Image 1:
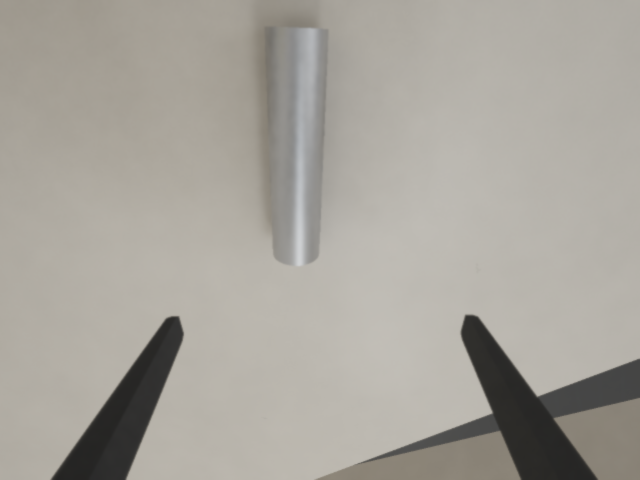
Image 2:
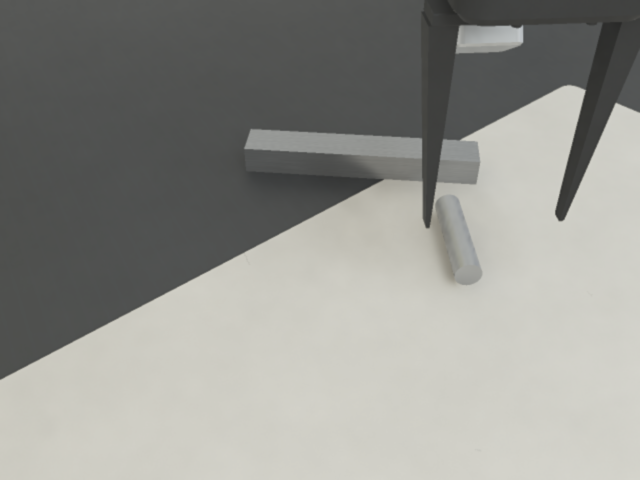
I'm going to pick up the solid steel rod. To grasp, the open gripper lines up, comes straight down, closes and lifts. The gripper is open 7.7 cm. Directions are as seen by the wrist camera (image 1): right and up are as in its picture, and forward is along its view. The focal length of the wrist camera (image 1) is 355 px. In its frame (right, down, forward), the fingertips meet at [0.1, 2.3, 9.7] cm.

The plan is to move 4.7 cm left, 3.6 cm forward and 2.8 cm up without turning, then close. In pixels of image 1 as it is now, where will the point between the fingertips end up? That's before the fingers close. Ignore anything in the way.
[196, 227]

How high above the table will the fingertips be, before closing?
0.4 cm

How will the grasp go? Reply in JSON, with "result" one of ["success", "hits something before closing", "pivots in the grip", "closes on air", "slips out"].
{"result": "hits something before closing"}

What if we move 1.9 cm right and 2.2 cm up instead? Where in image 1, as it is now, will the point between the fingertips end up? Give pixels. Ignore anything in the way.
[392, 245]

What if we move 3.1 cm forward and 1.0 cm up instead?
[321, 276]

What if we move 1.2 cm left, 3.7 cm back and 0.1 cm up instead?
[253, 367]

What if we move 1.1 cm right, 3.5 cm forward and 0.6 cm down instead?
[349, 318]
